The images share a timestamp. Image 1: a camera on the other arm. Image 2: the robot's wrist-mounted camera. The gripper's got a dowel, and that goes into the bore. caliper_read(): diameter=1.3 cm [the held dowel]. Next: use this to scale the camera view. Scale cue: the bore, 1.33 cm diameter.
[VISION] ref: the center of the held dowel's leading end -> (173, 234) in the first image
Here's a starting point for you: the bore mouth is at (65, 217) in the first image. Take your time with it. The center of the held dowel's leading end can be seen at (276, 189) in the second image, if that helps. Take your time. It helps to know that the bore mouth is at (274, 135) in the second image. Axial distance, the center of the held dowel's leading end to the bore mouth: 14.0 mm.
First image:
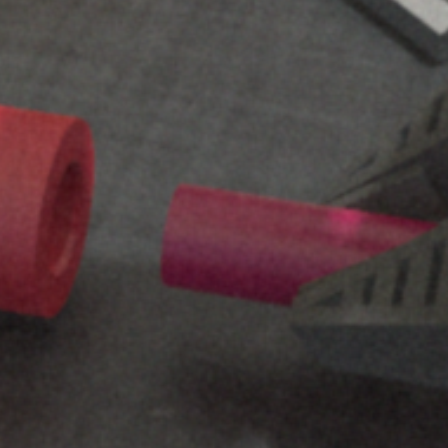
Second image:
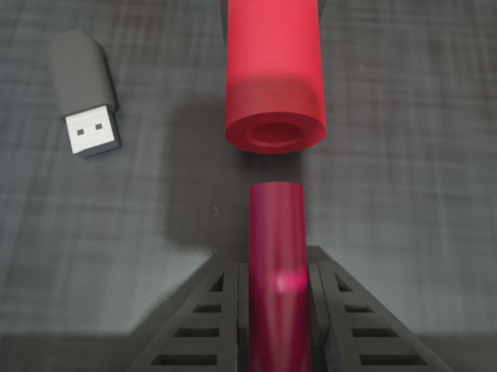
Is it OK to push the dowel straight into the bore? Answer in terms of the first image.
Yes. It's lined up and straight, so push it straight in.
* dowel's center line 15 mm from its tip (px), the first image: (291, 254)
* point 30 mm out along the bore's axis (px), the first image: (299, 255)
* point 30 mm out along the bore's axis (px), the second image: (277, 257)
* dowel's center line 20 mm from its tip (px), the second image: (277, 275)
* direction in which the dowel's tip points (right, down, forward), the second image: [0.01, -0.96, 0.28]
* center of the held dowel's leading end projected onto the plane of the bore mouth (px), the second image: (274, 135)
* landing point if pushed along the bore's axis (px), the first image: (65, 217)
